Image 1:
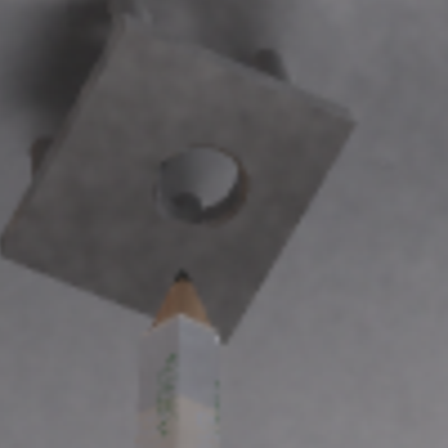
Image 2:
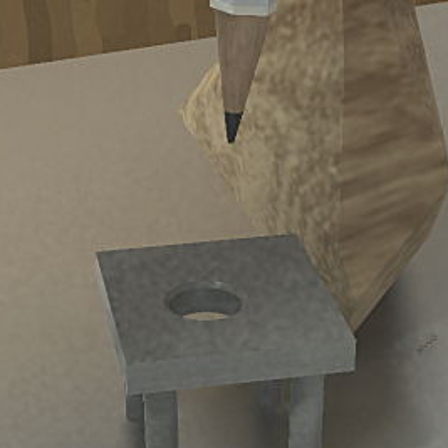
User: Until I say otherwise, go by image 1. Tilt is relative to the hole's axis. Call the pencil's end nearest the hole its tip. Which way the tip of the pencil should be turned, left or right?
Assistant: It should be turned to the left.
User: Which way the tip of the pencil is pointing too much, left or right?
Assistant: It points too much to the right.
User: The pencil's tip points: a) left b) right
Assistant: b
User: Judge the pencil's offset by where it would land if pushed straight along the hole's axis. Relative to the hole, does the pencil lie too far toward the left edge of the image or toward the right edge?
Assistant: It lies too far toward the left edge.
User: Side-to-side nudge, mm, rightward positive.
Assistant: 4.7 mm
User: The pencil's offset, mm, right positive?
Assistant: -4.7 mm
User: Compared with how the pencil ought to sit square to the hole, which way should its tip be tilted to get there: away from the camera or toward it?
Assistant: Toward it
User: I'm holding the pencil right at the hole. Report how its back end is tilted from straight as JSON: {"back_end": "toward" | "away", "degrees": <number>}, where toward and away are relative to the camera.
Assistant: {"back_end": "toward", "degrees": 2}
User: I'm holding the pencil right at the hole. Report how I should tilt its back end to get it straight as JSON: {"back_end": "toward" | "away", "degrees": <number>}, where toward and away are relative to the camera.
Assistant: {"back_end": "away", "degrees": 2}
